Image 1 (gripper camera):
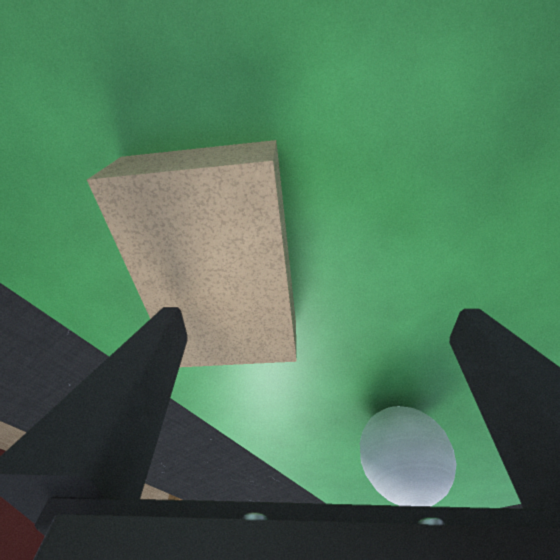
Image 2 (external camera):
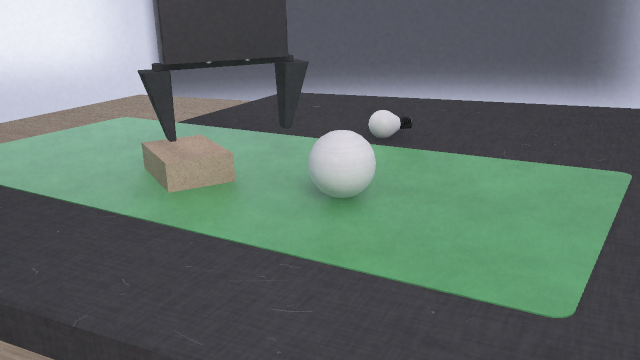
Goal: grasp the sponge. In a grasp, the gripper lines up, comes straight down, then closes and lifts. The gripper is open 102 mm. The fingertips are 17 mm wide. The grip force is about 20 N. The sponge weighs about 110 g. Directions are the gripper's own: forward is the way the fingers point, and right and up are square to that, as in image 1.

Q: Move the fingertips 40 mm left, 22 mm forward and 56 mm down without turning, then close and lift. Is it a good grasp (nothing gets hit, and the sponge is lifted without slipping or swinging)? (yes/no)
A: no

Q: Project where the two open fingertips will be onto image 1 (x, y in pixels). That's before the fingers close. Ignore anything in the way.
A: [141, 370] and [330, 372]

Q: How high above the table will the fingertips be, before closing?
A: 14 mm

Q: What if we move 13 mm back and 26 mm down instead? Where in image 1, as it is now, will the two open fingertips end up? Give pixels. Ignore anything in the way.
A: [188, 392] and [447, 395]

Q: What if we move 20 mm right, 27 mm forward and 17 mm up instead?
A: [240, 250] and [489, 249]

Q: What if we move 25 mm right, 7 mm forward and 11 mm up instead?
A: [248, 288] and [524, 289]
